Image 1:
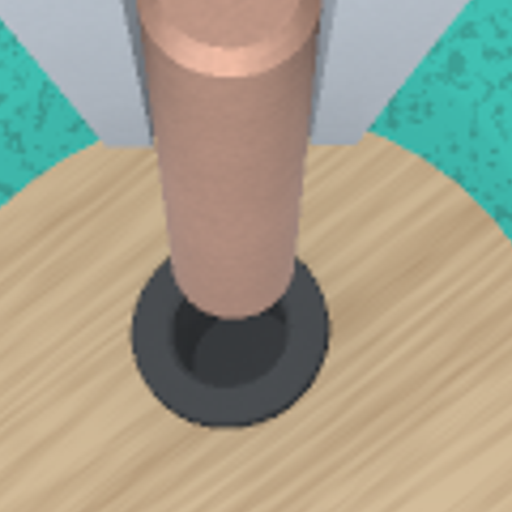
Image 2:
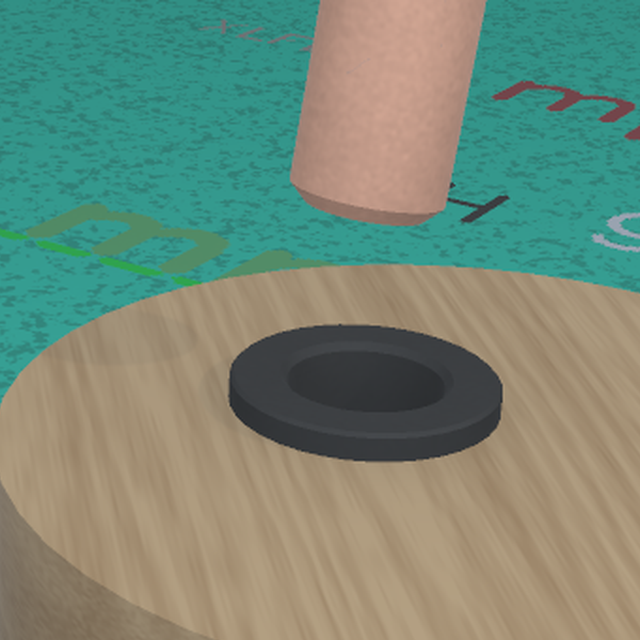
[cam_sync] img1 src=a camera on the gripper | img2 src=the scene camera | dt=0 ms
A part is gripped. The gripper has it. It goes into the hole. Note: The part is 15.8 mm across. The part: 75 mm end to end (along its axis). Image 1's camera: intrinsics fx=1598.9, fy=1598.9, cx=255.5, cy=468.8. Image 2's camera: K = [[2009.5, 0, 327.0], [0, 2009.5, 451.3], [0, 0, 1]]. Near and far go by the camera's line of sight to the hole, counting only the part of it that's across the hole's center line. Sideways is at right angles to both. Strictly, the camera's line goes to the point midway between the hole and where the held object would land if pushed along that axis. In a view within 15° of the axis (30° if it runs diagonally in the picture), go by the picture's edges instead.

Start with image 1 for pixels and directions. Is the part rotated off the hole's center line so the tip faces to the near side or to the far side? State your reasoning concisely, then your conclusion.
Tip at (233, 263)
50 mm back along its center line: (231, 103)
If it were straight, that would be at (150, 83)
The difference has a component of 50.9 px to the near side
At about 9.05 px/mm, that's 50.9 / 9.05 = 5.6 mm
Its back end leans asin(5.6 / 50) = 6° that way, so its tip points to the far side
Answer: far side
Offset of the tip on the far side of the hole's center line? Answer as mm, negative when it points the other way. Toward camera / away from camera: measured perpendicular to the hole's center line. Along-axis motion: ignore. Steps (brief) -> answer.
Image 1: tip at (233, 263), hole at (227, 326)
Image 2: tip at (364, 209), hole at (366, 375)
Let g be the gap along the axis, d the offset away from image 1's camera, and s the offset to the right in image 1
s ≈ 4.4 mm
In image 1 it looks 7.0 mm out along the axis: 0.36 g + 0.93 d - 0.03 s = 7.0
In image 2 it looks 16.6 mm out along the axis: 0.92 g - 0.02 d + 0.4 s = 16.6
Solving: g = 16.2 mm, d = 1.4 mm
Answer: +1.4
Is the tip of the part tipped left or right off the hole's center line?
left
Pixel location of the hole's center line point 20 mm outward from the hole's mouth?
(201, 276)
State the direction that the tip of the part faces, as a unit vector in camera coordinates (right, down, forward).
[-0.01, 0.19, 0.98]
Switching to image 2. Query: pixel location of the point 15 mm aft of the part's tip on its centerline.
(392, 60)
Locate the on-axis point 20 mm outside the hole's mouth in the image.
(381, 187)
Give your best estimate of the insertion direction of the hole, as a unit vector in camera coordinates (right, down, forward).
[-0.06, 0.90, 0.44]
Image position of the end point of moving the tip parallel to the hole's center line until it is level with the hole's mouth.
(353, 357)
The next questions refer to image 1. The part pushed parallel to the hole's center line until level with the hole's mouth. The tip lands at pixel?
(252, 304)
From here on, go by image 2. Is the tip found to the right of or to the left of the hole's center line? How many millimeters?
left, 1.5 mm
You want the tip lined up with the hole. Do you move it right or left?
right
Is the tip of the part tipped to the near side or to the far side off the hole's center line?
near side
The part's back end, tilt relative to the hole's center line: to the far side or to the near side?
far side
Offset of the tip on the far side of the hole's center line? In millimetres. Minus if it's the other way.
+4.4
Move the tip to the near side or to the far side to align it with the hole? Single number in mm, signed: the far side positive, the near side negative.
-4.4
